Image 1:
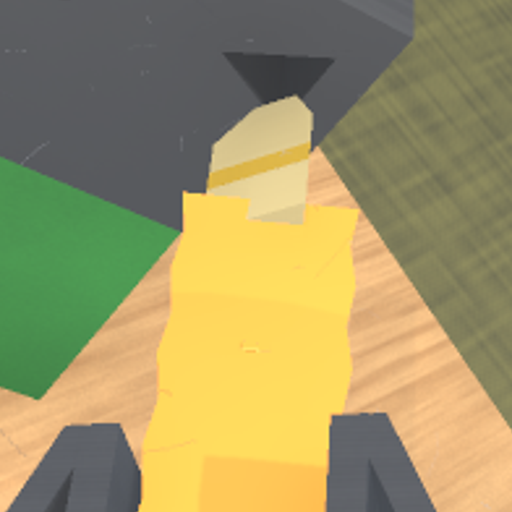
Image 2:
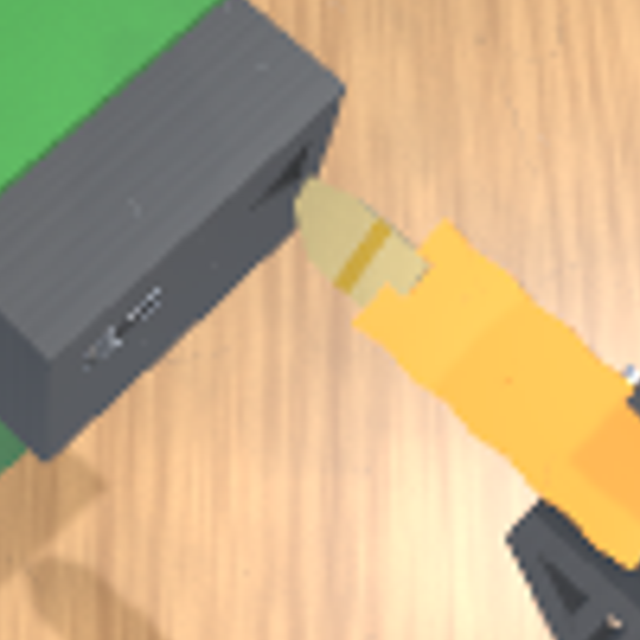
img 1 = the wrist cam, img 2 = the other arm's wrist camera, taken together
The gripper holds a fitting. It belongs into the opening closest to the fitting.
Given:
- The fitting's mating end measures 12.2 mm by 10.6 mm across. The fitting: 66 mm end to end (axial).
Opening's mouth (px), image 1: (278, 79)
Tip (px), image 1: (281, 111)
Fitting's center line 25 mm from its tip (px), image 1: (264, 272)
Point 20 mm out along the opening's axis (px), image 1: (267, 210)
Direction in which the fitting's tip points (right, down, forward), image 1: [0.01, -0.76, 0.65]
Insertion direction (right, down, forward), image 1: [0.01, -0.79, 0.61]
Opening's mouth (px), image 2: (286, 176)
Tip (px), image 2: (307, 187)
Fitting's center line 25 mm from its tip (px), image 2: (444, 311)
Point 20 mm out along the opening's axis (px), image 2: (398, 274)
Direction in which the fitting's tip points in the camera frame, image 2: [-0.69, -0.61, 0.39]
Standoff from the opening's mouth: 3 mm
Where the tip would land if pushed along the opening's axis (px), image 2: (292, 174)
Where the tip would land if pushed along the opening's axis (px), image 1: (282, 95)
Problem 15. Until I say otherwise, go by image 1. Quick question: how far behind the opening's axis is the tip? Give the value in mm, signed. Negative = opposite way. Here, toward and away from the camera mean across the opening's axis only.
2
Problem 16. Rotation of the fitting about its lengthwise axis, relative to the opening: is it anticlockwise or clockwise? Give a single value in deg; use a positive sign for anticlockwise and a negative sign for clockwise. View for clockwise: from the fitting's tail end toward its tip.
27
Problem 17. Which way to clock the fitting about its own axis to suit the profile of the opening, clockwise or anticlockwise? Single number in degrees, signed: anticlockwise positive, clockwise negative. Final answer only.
-27
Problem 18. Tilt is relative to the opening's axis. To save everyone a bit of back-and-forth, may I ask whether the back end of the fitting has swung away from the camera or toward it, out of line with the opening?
Toward
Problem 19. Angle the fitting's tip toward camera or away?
toward
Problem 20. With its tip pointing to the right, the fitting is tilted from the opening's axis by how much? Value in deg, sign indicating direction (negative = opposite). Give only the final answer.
1
